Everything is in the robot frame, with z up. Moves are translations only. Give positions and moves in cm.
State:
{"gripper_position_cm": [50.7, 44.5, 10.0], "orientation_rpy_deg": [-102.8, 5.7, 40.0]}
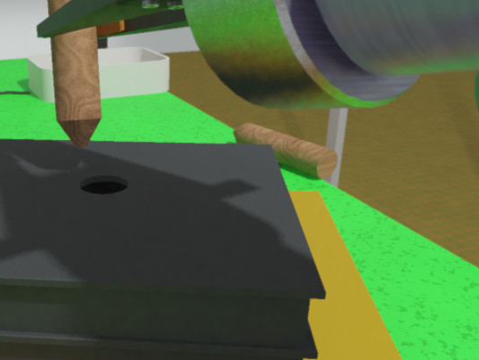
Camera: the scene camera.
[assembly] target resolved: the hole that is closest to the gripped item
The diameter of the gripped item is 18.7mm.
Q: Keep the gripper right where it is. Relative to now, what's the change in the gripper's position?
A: [0.0, 0.0, 0.0]
